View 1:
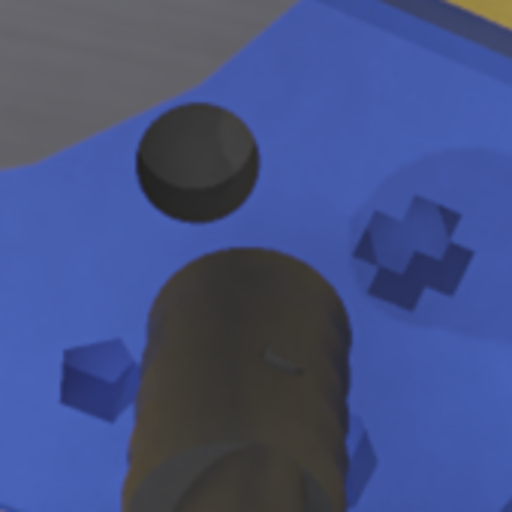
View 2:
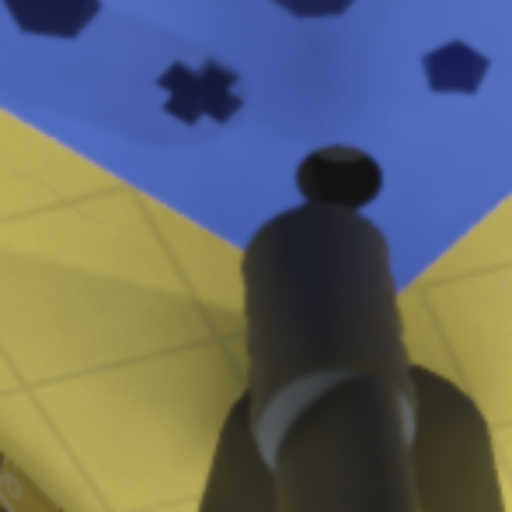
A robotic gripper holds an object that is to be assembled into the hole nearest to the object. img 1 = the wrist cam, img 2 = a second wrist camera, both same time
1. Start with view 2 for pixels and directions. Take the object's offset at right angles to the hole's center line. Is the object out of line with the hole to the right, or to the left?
left
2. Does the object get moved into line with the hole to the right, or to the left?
right
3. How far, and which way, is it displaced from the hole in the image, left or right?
3 mm left
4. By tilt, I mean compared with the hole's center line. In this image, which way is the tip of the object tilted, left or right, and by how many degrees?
Left, 7 degrees
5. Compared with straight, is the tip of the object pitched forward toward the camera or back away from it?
The tip is pitched back away from the camera.
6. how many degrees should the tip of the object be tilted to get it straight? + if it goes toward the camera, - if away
+8°
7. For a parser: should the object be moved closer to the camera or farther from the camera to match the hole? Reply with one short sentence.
It should be moved farther from the camera.
